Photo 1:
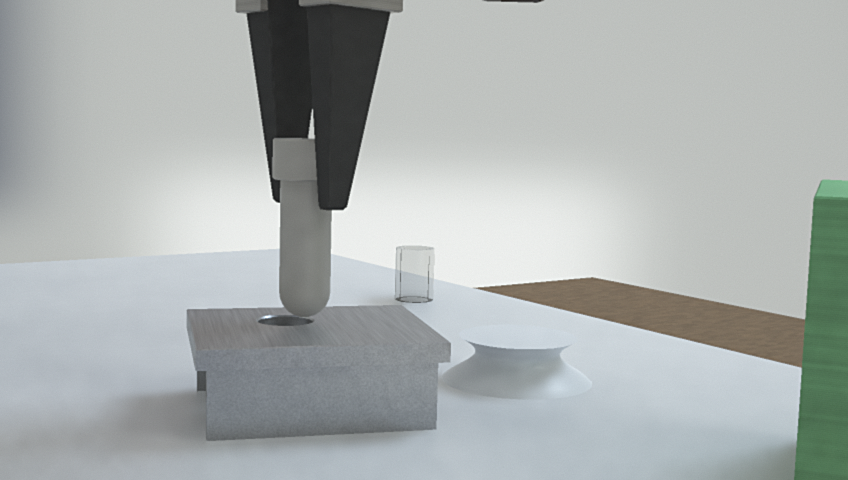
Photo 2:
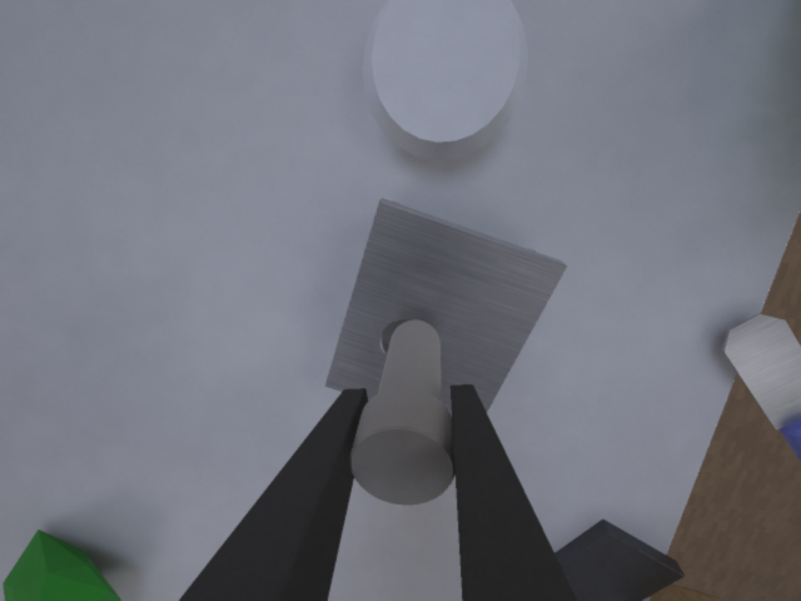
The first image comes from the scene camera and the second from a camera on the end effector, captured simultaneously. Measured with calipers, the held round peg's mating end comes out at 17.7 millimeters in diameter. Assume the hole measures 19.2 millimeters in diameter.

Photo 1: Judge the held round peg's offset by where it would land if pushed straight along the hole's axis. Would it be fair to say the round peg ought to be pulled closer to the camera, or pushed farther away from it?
pushed

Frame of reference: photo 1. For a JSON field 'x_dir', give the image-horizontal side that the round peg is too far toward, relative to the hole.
right
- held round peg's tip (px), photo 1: (304, 316)
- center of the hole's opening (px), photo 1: (285, 320)
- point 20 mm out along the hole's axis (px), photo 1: (286, 263)
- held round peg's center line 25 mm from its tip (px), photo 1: (305, 244)
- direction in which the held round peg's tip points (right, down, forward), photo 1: [-0.03, 0.99, 0.11]
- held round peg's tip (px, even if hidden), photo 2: (416, 333)
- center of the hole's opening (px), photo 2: (405, 342)
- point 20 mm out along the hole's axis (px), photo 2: (401, 372)
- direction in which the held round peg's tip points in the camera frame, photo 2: [0.09, -0.38, 0.92]
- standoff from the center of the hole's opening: 1.7 mm
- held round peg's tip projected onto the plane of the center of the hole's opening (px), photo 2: (416, 331)
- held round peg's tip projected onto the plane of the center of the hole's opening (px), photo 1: (304, 321)
